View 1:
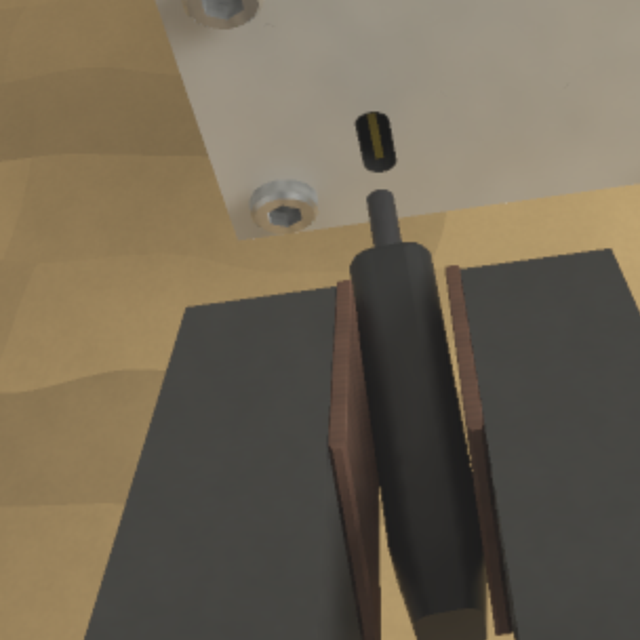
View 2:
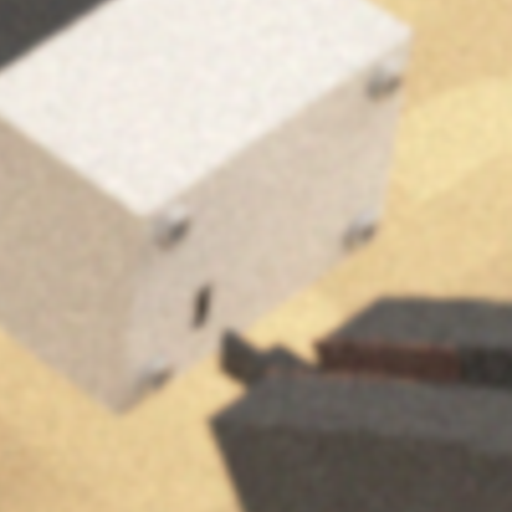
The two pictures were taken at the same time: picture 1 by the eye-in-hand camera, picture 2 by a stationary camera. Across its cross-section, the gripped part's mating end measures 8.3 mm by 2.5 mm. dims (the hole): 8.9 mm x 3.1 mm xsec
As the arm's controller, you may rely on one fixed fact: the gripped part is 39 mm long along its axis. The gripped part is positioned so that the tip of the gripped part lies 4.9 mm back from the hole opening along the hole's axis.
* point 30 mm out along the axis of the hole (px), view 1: x=408, y=440
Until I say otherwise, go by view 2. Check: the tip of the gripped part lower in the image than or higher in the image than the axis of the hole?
lower
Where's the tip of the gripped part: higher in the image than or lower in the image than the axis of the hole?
lower
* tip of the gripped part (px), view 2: x=223, y=349
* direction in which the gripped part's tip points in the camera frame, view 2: [-0.68, -0.53, 0.50]
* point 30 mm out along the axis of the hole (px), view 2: x=362, y=422
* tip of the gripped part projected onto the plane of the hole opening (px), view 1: x=378, y=173
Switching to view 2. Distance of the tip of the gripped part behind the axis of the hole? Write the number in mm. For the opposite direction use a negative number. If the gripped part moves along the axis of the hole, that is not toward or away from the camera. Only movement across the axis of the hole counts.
3.4
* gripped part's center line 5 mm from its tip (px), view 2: x=250, y=366
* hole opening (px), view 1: x=376, y=142
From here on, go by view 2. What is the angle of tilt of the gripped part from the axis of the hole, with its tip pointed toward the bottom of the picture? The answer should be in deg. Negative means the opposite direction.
3
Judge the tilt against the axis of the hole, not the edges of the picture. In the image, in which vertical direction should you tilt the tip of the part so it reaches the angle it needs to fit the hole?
Up
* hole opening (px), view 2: x=202, y=307
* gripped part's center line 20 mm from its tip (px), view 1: x=414, y=404
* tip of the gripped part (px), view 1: x=383, y=215
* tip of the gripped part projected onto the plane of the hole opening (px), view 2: x=197, y=331
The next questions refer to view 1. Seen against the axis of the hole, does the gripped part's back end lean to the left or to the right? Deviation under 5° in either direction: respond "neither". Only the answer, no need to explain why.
neither
